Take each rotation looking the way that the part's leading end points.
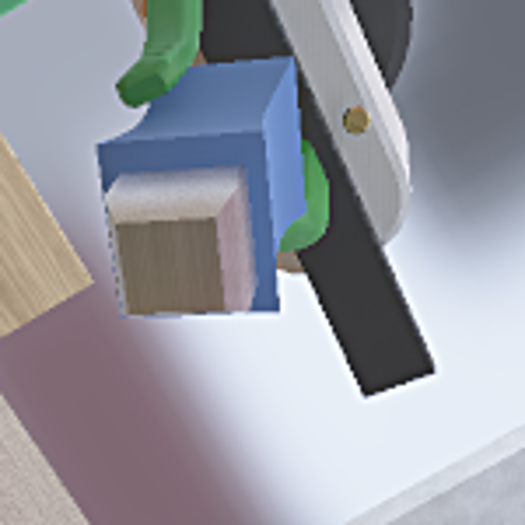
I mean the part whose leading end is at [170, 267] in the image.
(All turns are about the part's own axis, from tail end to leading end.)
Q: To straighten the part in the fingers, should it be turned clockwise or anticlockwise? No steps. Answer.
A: clockwise
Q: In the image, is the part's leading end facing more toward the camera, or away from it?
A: toward
